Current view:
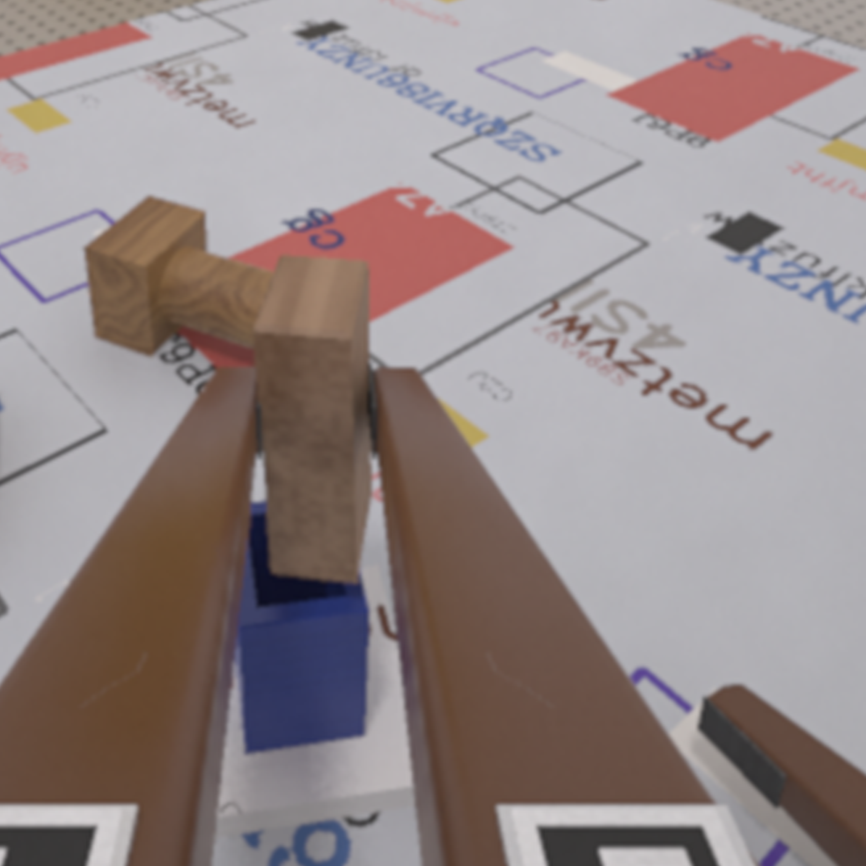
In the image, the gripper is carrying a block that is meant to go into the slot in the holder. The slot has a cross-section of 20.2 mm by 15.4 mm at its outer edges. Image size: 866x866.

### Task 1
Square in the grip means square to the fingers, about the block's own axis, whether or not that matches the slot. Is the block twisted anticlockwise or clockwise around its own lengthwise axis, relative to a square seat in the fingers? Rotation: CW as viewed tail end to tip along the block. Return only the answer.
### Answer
clockwise
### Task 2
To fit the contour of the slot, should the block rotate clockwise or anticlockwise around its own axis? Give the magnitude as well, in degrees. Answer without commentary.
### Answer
18.8° anticlockwise
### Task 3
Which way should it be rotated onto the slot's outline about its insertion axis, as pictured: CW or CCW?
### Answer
CCW
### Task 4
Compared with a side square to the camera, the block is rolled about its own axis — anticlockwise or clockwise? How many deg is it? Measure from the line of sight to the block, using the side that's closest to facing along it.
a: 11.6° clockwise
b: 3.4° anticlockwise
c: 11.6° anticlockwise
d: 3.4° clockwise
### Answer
a
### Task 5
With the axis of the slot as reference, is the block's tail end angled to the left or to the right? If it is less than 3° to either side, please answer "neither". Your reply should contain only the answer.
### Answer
neither
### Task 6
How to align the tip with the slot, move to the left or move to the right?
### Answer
left
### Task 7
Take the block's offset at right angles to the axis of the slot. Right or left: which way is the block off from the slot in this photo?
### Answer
It's off to the right.
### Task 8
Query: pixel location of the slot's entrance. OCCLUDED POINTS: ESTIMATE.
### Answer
(293, 554)
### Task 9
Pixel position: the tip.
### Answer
(323, 535)
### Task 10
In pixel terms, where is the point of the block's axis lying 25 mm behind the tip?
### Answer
(319, 427)
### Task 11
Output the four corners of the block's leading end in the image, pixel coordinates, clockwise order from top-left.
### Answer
(297, 493), (366, 501), (352, 581), (277, 572)
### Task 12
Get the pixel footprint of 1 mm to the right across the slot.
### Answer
5.7
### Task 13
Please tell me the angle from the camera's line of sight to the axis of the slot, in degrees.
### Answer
40.9
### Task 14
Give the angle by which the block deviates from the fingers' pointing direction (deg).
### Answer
72.4
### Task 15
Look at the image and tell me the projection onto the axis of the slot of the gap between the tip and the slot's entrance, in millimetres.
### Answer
5.1
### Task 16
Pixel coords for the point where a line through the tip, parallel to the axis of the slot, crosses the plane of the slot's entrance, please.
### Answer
(323, 556)
